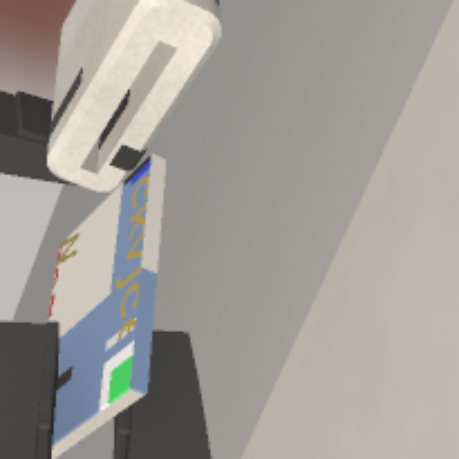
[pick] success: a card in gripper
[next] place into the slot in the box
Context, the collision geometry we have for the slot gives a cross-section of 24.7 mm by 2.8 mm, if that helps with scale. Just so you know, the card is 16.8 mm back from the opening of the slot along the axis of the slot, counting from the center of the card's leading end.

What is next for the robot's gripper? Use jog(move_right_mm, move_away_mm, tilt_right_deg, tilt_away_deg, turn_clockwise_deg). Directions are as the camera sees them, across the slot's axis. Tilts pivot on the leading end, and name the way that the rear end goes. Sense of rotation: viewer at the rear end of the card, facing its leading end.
jog(1.8, -2.6, 4, -10, -5)
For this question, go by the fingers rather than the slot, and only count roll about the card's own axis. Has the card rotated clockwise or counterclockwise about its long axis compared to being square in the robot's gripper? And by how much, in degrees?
27 degrees clockwise
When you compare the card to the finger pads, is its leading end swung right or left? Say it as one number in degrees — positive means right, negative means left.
3
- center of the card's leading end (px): (109, 204)
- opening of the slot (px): (126, 110)
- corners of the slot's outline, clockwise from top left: (158, 40), (177, 48), (97, 174), (79, 167)
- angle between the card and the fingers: 11 degrees
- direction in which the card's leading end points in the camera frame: [0.12, -0.76, 0.64]
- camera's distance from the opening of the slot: 15.0 cm
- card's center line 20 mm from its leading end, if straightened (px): (105, 320)
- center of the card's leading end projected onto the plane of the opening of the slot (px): (113, 125)
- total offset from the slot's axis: 3.2 mm
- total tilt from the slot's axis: 11 degrees
